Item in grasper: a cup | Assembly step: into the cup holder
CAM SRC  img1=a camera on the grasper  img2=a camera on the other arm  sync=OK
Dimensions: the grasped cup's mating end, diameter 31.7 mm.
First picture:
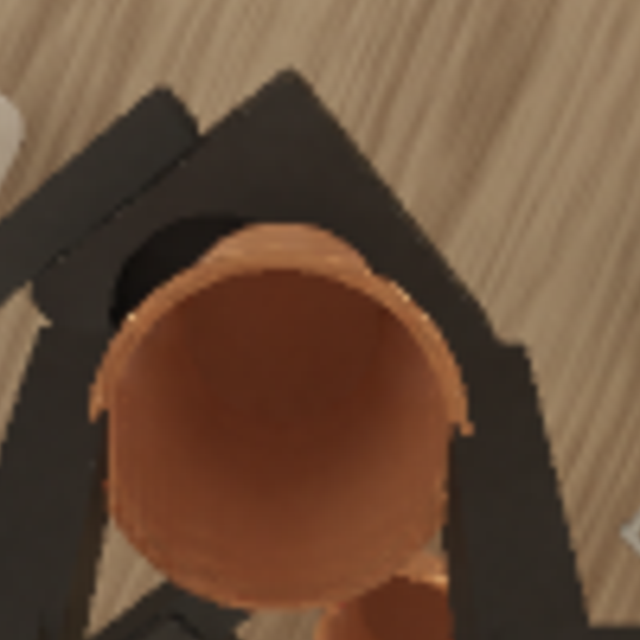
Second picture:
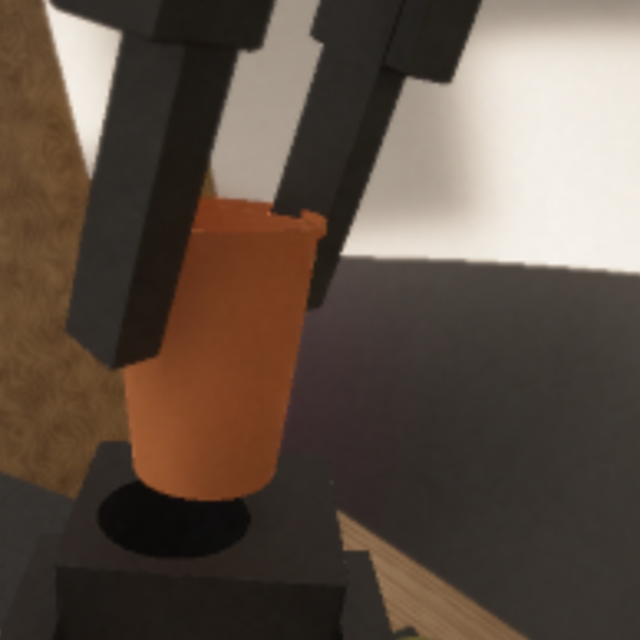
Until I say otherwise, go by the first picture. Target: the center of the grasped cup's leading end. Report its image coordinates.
(282, 324)

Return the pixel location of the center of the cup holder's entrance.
(215, 318)

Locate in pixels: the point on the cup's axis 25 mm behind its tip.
(280, 368)

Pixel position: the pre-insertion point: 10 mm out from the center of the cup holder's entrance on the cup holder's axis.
(211, 334)

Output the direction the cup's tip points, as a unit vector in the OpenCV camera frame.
[0.04, -0.17, 0.98]

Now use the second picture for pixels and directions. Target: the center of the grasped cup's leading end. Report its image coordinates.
(204, 463)

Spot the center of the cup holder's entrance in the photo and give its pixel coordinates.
(173, 514)

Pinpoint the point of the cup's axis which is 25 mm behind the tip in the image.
(208, 358)

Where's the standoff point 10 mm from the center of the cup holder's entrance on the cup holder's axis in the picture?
(174, 474)

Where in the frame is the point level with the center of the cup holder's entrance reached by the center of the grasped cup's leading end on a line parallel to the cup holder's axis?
(202, 494)

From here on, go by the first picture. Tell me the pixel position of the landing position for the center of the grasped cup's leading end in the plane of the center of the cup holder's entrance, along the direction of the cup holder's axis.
(282, 312)

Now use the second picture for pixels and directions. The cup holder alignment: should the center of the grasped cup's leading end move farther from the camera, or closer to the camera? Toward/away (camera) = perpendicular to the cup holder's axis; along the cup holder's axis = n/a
closer

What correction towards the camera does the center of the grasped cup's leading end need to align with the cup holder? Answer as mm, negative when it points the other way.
8.7
